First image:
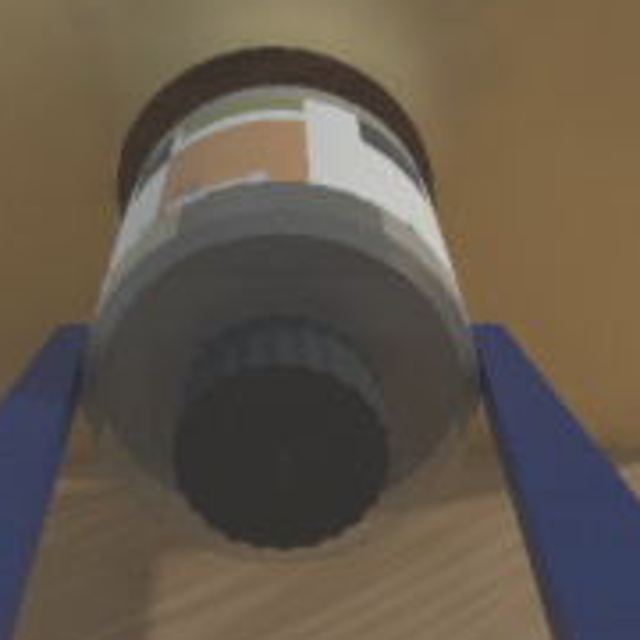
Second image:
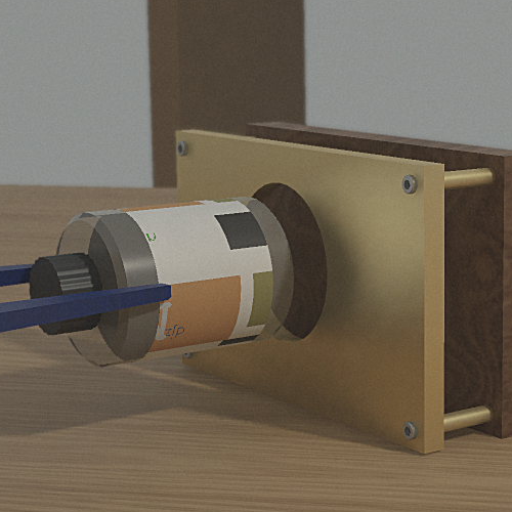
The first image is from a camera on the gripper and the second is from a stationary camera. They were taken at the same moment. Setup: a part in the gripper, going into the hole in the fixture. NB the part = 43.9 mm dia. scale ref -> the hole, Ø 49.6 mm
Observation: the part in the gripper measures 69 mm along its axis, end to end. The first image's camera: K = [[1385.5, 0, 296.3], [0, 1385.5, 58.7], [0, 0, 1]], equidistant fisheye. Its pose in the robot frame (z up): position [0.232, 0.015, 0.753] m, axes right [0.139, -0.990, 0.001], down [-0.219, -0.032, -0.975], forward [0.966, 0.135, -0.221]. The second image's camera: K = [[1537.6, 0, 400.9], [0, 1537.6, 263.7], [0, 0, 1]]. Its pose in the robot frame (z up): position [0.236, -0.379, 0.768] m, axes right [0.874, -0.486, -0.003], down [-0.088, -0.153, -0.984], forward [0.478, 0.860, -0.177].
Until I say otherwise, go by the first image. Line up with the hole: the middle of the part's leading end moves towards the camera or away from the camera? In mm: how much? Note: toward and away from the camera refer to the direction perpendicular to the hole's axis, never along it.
Towards, 0.4 mm

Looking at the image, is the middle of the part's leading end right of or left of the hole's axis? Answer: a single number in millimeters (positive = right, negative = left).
1.0

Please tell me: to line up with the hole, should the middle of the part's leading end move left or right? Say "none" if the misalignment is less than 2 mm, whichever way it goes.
none
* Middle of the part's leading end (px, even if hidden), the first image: (279, 228)
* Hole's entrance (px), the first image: (273, 205)
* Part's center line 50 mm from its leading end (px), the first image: (280, 378)
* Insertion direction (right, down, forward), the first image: [-0.01, -0.22, 0.98]
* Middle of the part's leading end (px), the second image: (257, 268)
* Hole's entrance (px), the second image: (280, 262)
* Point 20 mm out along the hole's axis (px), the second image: (225, 270)
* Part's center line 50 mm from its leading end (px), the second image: (108, 287)
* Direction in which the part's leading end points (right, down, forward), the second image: [0.79, -0.11, 0.60]
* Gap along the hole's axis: 9.3 mm
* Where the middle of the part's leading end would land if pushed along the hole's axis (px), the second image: (282, 264)
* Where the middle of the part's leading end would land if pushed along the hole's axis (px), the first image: (279, 207)

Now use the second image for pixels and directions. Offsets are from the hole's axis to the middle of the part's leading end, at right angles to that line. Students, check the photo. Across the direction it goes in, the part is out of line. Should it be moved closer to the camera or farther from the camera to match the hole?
Farther

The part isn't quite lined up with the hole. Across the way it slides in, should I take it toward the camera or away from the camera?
away
